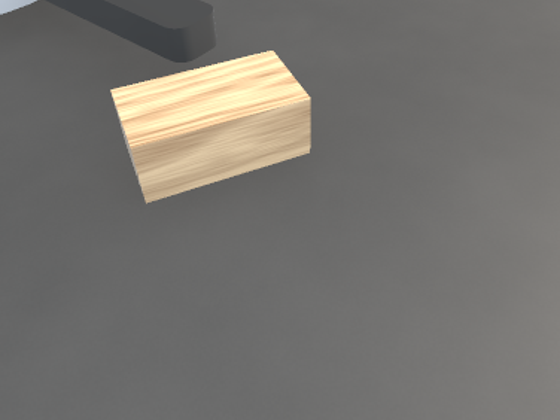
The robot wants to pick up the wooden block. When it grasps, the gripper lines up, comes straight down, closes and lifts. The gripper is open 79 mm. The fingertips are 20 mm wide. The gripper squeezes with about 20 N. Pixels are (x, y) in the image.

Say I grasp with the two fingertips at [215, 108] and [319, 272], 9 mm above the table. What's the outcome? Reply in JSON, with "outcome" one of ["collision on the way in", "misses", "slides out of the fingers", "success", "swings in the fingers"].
{"outcome": "collision on the way in"}
